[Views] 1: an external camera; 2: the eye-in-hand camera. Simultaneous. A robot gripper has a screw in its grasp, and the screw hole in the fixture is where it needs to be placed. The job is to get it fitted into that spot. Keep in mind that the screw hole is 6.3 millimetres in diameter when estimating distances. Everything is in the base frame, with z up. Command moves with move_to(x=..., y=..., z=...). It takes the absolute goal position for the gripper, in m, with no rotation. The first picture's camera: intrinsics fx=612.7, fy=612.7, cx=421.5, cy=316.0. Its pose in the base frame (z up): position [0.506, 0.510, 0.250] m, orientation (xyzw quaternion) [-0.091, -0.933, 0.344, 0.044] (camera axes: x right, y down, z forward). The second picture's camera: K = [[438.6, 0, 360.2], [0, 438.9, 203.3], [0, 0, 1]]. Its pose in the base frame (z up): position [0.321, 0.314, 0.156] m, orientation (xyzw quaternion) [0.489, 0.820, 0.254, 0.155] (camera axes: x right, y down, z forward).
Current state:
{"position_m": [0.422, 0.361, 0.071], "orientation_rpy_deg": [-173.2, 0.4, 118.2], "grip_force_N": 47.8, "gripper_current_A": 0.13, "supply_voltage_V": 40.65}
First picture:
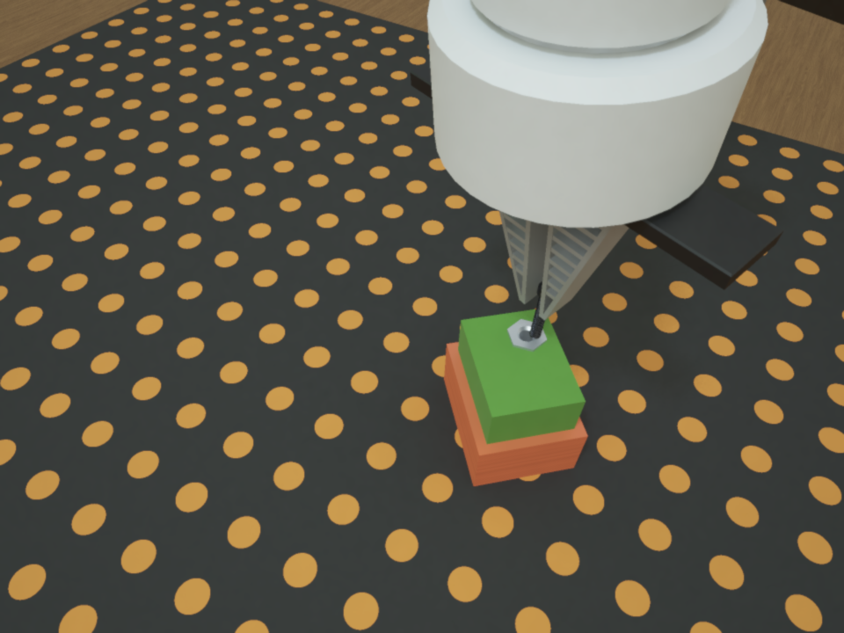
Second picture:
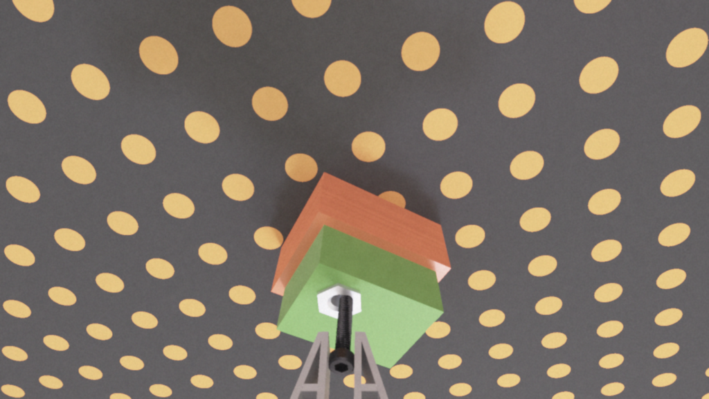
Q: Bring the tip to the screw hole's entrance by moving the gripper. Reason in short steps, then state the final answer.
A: Now at [0.422, 0.361, 0.071]
Move by [0.003, -0.001, 0.000]
x: 0.422 + 0.003 = 0.425
y: 0.361 - 0.001 = 0.360
z: 0.071 + 0.000 = 0.071
Final answer: move_to(x=0.425, y=0.360, z=0.071)
